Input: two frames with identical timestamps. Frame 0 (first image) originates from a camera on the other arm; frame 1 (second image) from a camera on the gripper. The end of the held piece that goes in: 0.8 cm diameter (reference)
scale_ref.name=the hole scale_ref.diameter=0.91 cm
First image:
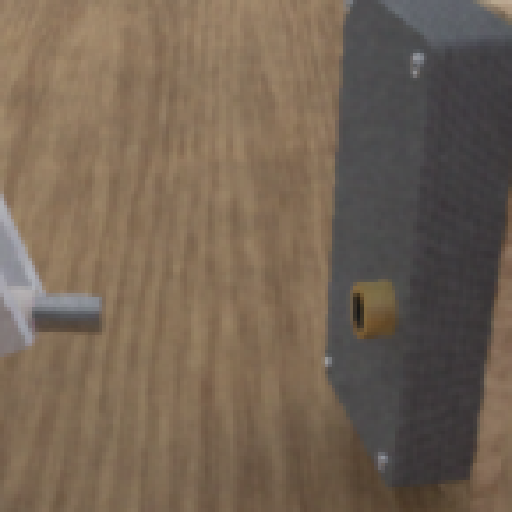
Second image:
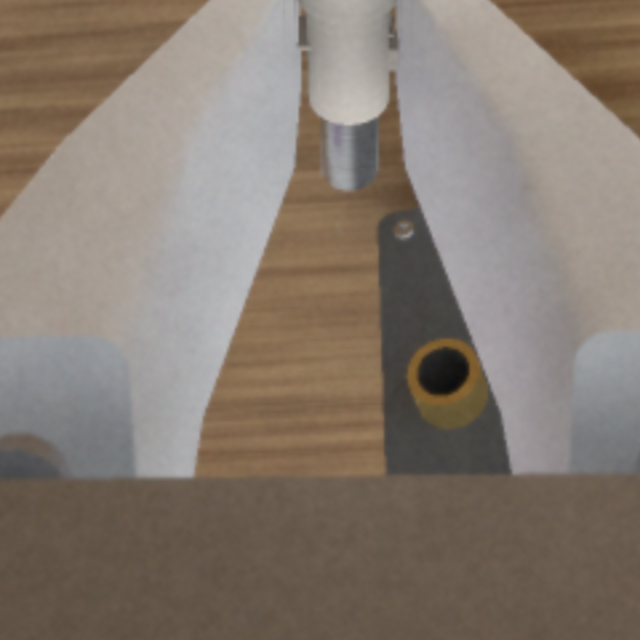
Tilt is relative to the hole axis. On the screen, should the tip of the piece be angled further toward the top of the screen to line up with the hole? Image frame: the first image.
Yes

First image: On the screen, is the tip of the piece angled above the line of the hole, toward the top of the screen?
No

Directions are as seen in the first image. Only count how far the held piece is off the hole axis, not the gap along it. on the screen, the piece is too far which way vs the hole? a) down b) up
b

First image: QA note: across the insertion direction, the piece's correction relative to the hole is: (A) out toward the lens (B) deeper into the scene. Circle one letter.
B

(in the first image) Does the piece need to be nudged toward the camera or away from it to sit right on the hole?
Away from it

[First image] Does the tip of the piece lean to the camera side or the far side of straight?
It leans to the camera side, by 13°.

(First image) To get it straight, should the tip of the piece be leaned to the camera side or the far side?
Lean it 13° to the far side.
